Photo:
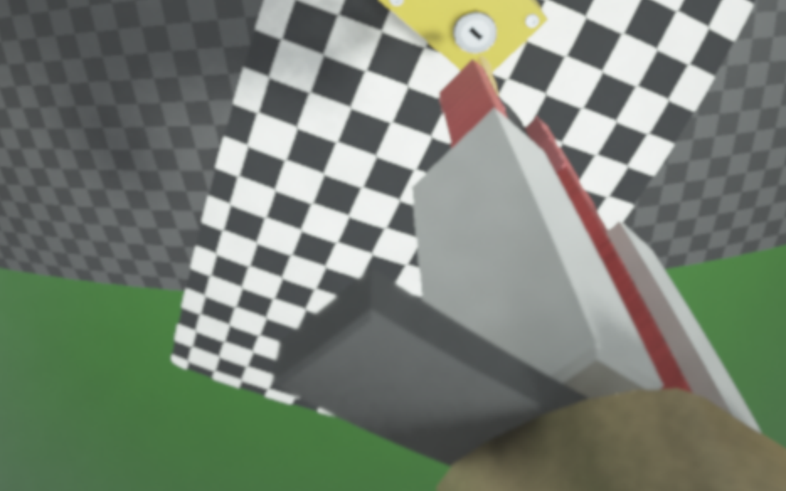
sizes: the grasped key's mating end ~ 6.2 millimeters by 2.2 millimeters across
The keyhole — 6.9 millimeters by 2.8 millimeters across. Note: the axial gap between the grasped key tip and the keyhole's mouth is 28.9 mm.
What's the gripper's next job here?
It's lined up and straight, so guide it straight in.

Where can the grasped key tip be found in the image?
(482, 59)

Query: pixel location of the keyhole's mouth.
(475, 33)

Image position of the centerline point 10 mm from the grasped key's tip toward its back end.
(485, 70)

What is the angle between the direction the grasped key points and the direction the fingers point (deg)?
5 degrees

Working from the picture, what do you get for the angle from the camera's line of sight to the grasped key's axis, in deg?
23 degrees

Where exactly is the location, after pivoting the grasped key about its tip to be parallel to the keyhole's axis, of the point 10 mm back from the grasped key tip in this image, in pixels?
(485, 70)
